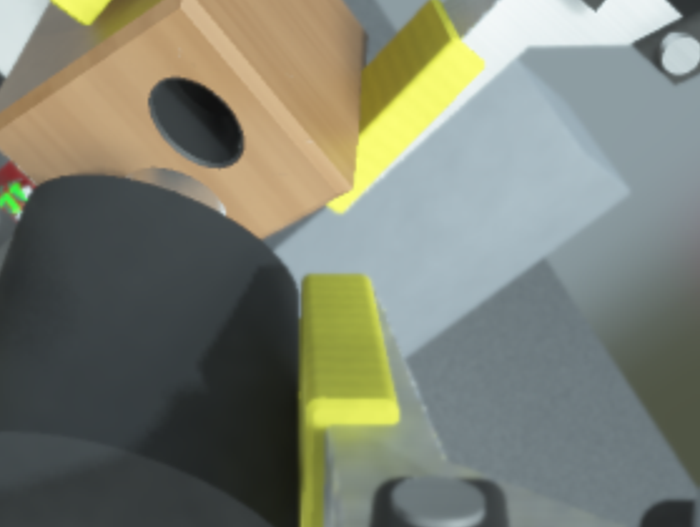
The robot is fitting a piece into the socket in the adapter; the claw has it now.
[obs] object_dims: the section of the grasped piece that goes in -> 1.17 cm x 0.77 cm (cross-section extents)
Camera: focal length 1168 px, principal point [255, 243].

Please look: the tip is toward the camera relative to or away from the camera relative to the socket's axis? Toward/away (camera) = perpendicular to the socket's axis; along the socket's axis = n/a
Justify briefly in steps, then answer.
Tip at [173, 202], socket at [196, 124]
Gap along the axis ≈ 11.8 mm
Pushed straight in, it lands at [192, 139]
Its miss has a component of 16.2 px away from the camera
Scale that way ≈ 7.5 px/mm
Offset = 16.2 / 7.5 = 2.2 mm
=> away
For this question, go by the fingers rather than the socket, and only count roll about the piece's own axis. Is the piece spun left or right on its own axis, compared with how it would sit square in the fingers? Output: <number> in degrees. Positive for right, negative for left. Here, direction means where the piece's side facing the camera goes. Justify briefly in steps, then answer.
Across its tip, its midline runs from [125, 180] to [221, 224]
Square in the fingers, that would run from [120, 201] to [226, 202]
So it's rolled about 28° right
=> 28
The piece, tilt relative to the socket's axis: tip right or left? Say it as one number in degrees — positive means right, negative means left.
-4
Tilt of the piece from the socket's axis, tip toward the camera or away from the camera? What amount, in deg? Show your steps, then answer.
Tip at [173, 202]
30 mm back along its center line: [143, 396]
If it were straight, that would be at [110, 414]
The difference has a component of 24.1 px toward the camera
At about 8.23 px/mm, that's 24.1 / 8.23 = 2.9 mm
Its back end leans asin(2.9 / 30) = 6° that way, so its tip points away from the camera
=> away, 6°
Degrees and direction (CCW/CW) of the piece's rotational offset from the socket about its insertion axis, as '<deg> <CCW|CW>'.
24 CCW
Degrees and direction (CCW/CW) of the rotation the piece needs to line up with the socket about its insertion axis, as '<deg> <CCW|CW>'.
24 CW
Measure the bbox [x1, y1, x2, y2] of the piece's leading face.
[122, 167, 223, 235]
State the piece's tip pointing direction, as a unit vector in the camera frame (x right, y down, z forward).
[0.03, -0.56, 0.83]
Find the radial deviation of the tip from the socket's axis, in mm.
2.2 mm
